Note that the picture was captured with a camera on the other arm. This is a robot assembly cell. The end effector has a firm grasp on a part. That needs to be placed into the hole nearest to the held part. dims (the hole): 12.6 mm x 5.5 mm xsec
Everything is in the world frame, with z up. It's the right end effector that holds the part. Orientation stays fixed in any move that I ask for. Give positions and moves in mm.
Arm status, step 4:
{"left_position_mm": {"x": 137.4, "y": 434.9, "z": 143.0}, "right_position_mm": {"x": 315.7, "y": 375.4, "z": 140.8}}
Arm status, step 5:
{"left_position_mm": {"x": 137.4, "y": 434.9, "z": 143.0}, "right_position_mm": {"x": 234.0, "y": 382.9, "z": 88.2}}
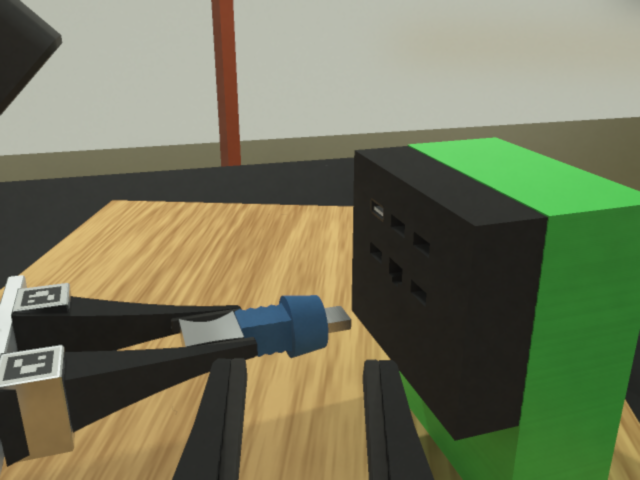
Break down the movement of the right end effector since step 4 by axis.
{"x": -81.7, "y": 7.5, "z": -52.6}
